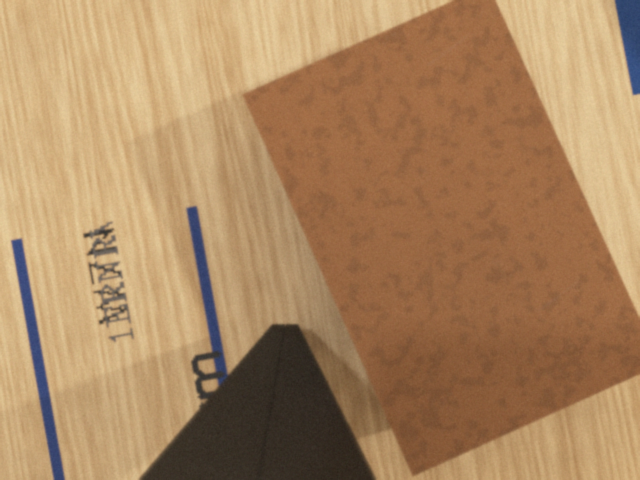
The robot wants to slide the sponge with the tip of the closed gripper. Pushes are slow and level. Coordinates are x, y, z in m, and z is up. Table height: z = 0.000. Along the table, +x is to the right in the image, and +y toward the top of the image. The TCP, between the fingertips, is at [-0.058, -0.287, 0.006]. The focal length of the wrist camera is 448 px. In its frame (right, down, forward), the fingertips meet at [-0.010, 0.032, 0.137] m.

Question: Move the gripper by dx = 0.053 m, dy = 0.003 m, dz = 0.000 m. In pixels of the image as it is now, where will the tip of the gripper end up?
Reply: [458, 335]

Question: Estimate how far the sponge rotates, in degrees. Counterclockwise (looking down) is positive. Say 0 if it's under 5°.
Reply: 31
